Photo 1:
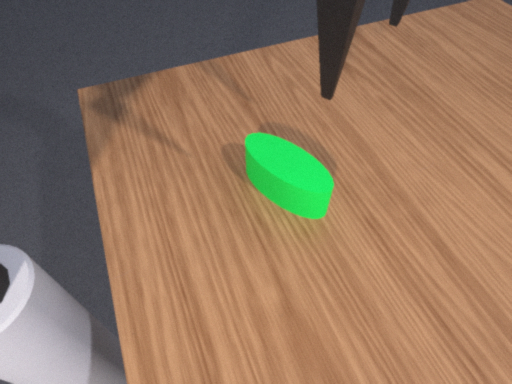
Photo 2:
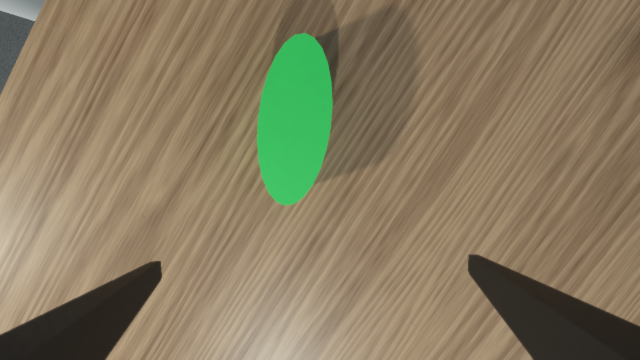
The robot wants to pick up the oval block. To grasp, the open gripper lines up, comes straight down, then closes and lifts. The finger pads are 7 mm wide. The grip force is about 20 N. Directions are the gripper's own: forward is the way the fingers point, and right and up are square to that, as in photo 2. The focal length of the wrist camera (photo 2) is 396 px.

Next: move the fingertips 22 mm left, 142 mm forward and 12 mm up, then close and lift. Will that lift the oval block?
Yes

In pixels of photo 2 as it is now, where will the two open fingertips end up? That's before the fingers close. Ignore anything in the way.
(206, 168) and (356, 165)

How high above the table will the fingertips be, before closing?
14 mm
